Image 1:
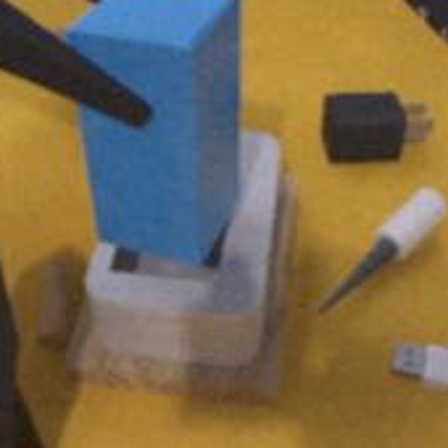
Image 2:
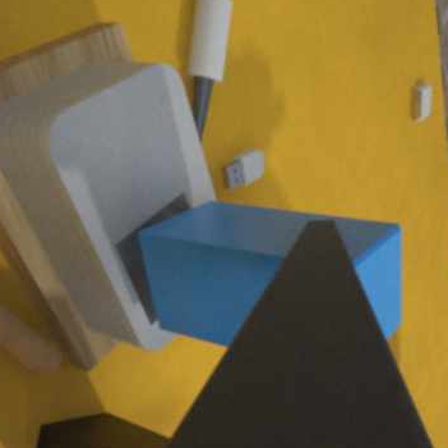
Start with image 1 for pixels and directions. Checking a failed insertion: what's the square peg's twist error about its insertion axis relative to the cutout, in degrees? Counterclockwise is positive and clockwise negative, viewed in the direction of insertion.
-13°
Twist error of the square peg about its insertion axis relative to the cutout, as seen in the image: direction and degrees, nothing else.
clockwise 13°
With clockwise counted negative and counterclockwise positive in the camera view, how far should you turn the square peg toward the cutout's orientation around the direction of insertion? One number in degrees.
+13°
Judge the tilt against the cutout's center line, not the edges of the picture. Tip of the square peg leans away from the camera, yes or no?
No
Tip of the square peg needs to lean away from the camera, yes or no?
Yes
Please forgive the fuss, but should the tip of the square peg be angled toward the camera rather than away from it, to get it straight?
No
